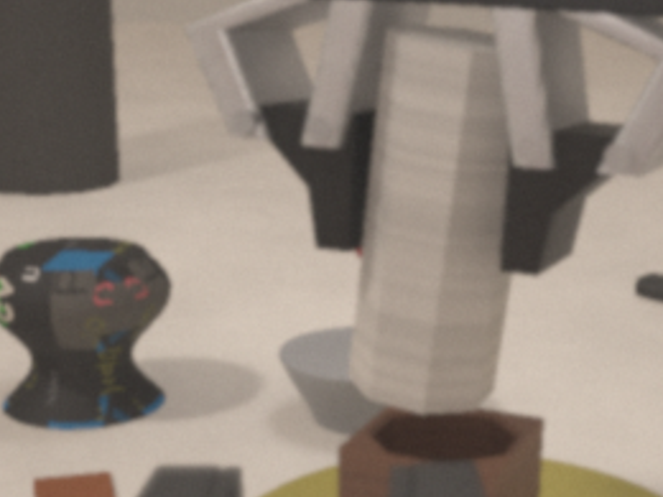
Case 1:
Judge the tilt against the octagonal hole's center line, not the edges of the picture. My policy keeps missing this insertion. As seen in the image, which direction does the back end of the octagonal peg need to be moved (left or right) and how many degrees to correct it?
Left, 5.6 degrees
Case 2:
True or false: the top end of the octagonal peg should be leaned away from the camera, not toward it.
True
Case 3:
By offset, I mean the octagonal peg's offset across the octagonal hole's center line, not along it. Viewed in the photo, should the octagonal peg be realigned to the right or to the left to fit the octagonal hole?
Right
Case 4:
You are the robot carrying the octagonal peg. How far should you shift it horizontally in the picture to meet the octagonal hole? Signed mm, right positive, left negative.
+4.9 mm
